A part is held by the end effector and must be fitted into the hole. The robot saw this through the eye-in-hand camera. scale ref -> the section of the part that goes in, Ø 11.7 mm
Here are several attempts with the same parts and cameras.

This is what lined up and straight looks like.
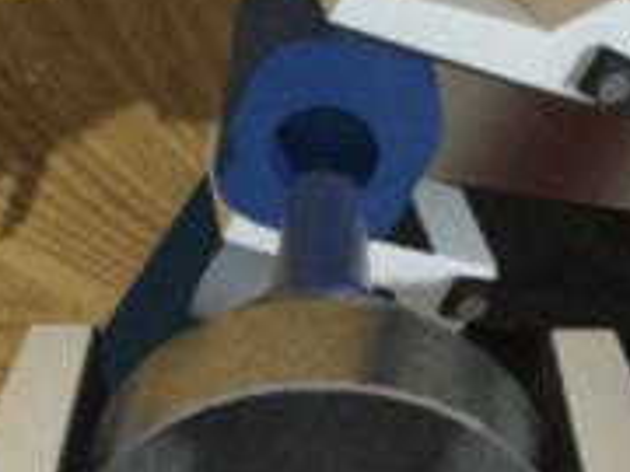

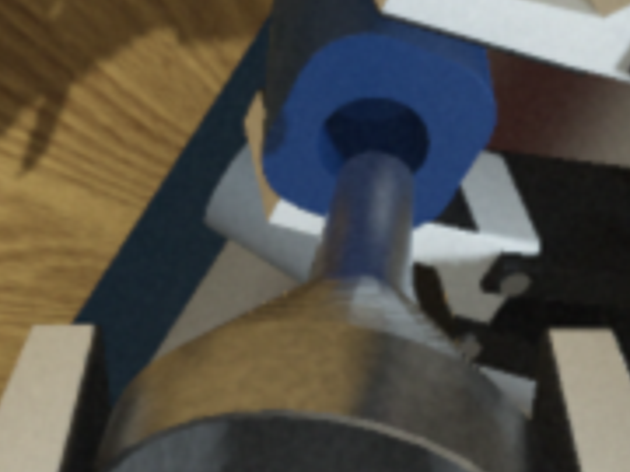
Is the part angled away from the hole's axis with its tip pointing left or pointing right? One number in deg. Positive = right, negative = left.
+6.8
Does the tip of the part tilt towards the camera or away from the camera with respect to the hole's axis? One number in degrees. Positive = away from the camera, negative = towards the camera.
+1.2

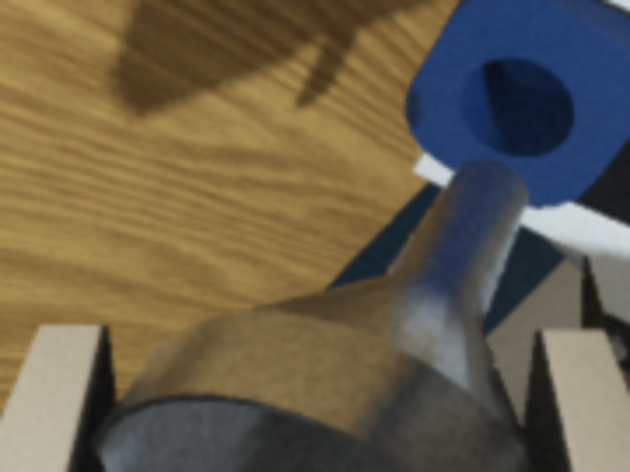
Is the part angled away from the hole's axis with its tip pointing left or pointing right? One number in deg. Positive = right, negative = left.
+2.1

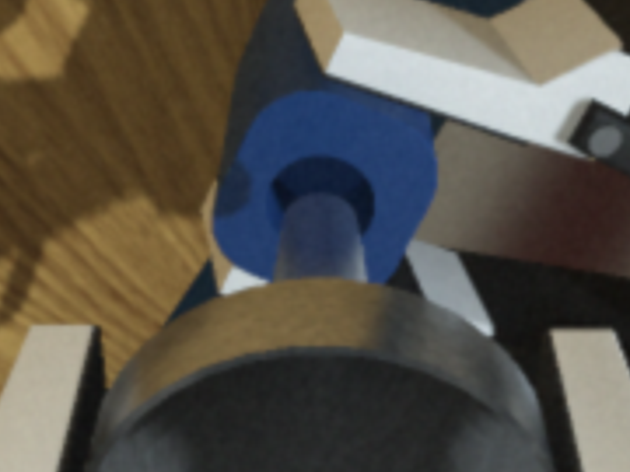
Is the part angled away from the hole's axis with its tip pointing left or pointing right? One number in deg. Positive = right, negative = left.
-0.2
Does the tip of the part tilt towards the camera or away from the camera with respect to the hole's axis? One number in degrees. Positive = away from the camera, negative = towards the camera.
-0.2

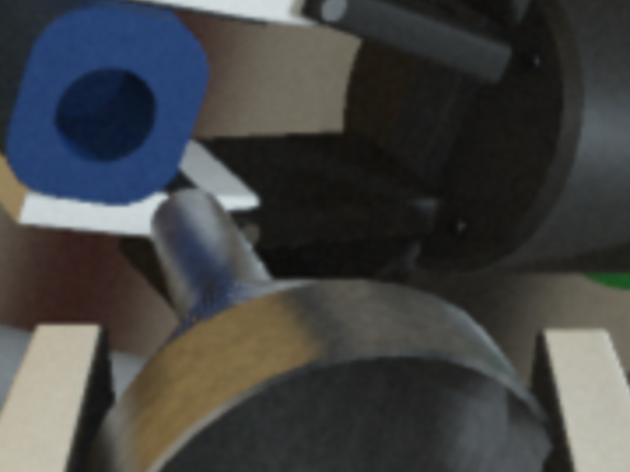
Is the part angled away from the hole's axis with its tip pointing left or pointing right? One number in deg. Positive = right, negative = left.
+5.4
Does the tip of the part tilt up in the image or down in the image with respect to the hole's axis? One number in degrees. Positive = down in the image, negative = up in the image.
+1.2

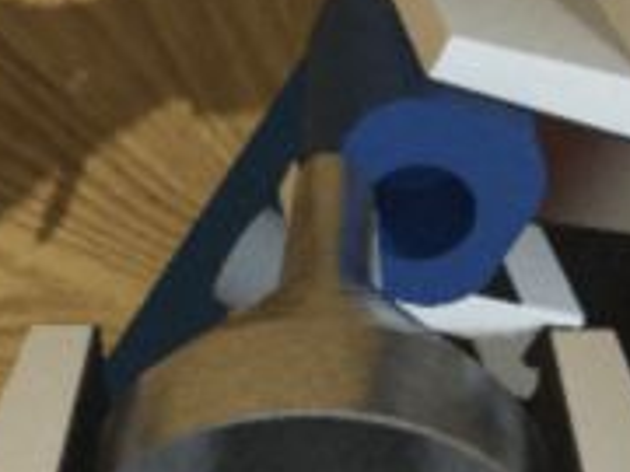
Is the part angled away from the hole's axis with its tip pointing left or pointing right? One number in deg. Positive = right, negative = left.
+1.5
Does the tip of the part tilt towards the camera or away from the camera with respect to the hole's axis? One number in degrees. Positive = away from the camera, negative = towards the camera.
-1.9
